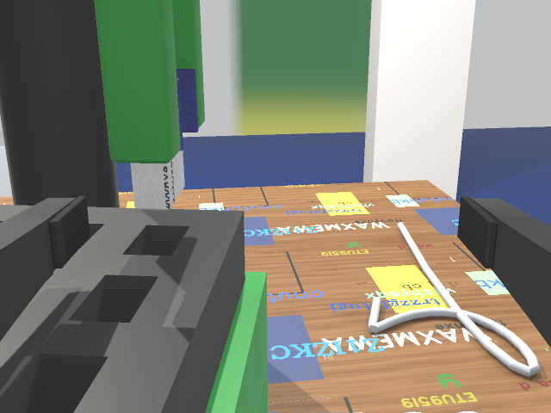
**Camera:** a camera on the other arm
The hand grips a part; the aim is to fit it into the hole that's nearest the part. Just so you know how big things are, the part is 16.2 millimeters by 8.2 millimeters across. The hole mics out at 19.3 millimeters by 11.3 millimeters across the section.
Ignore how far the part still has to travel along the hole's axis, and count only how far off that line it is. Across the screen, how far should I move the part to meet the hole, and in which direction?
1 mm to the left
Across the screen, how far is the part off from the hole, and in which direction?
1 mm to the right
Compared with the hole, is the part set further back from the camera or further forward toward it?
Further back
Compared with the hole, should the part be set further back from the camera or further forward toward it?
Further forward
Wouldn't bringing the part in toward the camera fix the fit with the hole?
Yes
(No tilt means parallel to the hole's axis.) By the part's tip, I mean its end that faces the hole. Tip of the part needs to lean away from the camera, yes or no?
No
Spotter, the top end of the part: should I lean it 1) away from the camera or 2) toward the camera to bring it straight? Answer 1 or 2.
1
